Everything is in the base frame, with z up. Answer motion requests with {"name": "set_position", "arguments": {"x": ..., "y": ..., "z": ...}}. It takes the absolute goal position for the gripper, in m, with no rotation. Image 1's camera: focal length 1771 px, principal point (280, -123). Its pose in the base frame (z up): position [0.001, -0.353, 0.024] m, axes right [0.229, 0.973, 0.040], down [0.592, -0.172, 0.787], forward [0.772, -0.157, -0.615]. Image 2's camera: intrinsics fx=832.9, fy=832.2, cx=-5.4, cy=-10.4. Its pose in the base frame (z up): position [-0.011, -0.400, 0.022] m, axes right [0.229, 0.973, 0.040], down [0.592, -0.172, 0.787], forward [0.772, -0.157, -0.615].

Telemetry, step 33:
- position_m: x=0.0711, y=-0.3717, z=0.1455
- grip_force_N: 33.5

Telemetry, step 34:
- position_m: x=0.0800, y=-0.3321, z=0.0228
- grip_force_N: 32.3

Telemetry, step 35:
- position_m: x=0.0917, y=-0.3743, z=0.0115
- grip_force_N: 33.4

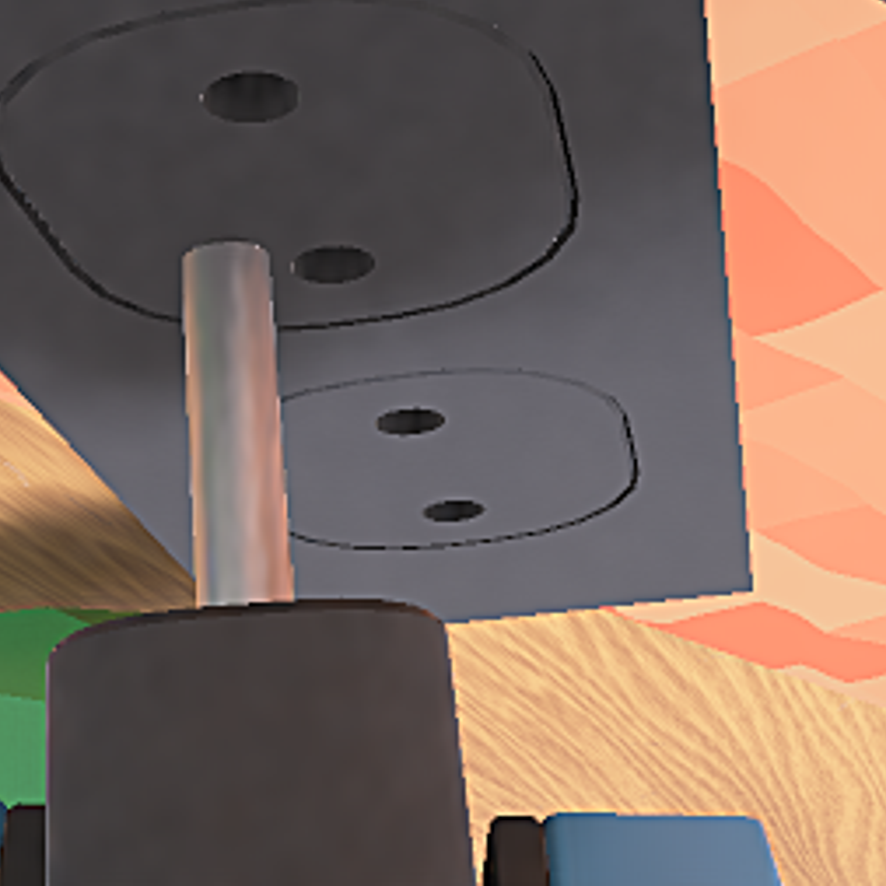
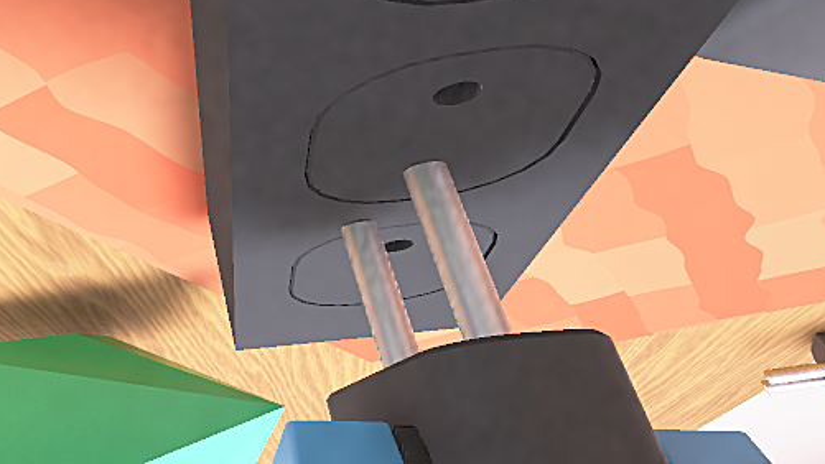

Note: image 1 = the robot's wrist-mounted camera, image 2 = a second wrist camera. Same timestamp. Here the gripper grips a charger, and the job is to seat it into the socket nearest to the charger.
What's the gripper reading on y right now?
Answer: -0.3743 m

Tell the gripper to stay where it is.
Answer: {"name": "set_position", "arguments": {"x": 0.0917, "y": -0.3743, "z": 0.0115}}

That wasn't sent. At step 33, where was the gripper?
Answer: x=0.0711, y=-0.3717, z=0.1455

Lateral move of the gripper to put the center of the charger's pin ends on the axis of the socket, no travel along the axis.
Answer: {"name": "set_position", "arguments": {"x": 0.0843, "y": -0.3687, "z": 0.0115}}
